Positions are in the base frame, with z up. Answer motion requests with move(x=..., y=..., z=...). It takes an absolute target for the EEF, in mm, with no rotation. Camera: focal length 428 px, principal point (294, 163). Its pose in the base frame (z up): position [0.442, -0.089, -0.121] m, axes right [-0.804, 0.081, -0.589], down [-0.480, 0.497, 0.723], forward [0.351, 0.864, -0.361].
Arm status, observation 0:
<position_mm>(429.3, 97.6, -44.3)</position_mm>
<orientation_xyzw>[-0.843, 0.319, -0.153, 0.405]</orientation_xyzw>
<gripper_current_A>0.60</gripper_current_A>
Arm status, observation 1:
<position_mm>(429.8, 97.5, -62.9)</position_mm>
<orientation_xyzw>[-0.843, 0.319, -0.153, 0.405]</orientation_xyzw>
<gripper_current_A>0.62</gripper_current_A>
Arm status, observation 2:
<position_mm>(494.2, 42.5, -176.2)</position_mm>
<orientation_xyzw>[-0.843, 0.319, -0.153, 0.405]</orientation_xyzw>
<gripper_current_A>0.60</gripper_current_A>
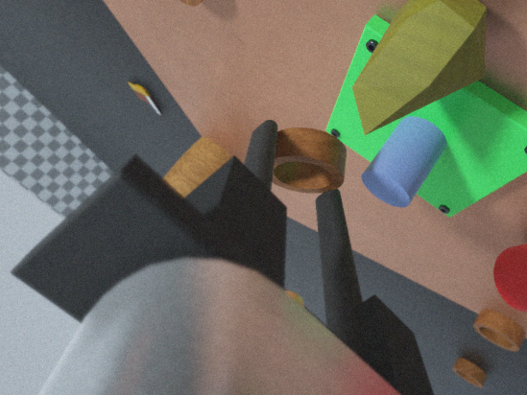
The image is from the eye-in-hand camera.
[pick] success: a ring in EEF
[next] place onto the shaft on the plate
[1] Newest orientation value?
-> [-0.843, 0.319, -0.153, 0.405]
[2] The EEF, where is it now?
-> (494.2, 42.5, -176.2)
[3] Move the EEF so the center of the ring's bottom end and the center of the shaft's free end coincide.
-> move(x=465.6, y=55.4, z=-183.7)
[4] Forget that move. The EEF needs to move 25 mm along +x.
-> move(x=519.2, y=42.5, z=-176.2)
